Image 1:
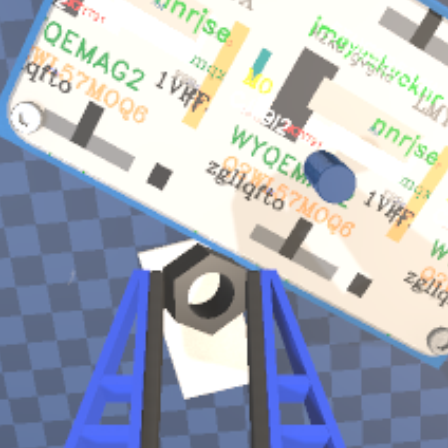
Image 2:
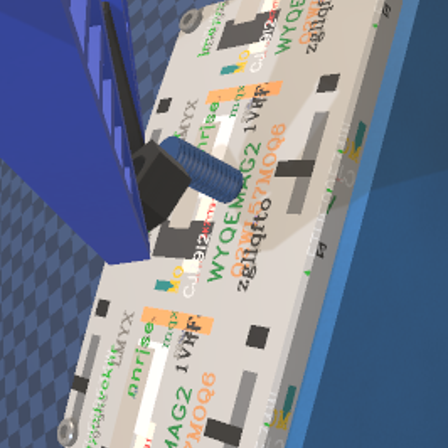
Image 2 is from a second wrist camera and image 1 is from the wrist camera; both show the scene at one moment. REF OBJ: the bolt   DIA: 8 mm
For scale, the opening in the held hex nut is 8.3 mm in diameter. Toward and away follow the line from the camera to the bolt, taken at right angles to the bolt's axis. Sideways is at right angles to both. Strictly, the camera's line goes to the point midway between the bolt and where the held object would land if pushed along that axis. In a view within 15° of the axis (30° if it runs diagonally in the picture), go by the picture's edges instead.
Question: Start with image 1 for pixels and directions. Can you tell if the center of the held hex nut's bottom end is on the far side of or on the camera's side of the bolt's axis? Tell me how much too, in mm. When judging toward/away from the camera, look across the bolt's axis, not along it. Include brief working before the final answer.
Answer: Image 1: leading end at (197, 282), bolt at (336, 184)
Image 2: leading end at (158, 204), bolt at (165, 153)
Let g be the gap along the axis, d the offset away from image 1's camera, and s the offset to the right in image 1
s ≈ -30.1 mm
In image 1 it looks -3.8 mm out along the axis: 0.28 g + 0.87 d + 0.39 s = -3.8
In image 2 it looks -2.7 mm out along the axis: 0.84 g - 0.2 d + 0.51 s = -2.7
Solving: g = 16.0 mm, d = 4.0 mm
Answer: 4.0 mm to the far side
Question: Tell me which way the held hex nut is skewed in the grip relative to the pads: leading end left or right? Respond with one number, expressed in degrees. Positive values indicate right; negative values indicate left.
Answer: -20
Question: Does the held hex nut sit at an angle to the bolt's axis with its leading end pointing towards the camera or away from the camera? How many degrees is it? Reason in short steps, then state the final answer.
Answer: Leading end at (197, 282)
10 mm back along its center line: (218, 302)
If it were straight, that would be at (197, 303)
The difference has a component of 7.3 px away from the camera
At about 5.75 px/mm, that's 7.3 / 5.75 = 1.3 mm
Its rear end leans asin(1.3 / 10) = 7° that way, so its leading end points towards the camera
Answer: 7 degrees towards
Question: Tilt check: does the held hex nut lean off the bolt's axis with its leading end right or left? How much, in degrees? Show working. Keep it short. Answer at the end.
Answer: Leading end at (197, 282)
10 mm back along its center line: (218, 302)
If it were straight, that would be at (197, 303)
The difference has a component of 19.4 px right
At about 6.09 px/mm, that's 19.4 / 6.09 = 3.2 mm
Its rear end leans asin(3.2 / 10) = 19° that way, so its leading end points left
Answer: 19 degrees left
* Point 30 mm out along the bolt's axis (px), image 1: (375, 226)
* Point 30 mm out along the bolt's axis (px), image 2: (37, 91)
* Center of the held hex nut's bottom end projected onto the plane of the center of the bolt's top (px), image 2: (231, 237)
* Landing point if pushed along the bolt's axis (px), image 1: (198, 254)
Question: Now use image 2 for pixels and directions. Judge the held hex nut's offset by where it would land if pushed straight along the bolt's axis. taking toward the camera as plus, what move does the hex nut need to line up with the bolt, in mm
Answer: -29.2 mm
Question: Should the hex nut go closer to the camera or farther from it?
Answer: Farther
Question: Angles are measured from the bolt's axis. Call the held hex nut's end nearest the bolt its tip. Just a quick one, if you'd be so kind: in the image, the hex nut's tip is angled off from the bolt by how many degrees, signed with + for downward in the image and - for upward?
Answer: +14°
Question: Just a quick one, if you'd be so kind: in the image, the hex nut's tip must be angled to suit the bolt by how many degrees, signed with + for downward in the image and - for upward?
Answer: -14°
